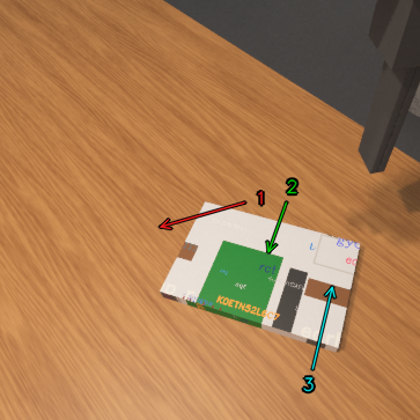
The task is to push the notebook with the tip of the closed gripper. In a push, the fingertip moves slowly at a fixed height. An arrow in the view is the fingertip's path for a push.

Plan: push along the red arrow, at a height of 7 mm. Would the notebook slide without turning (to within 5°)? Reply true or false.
false
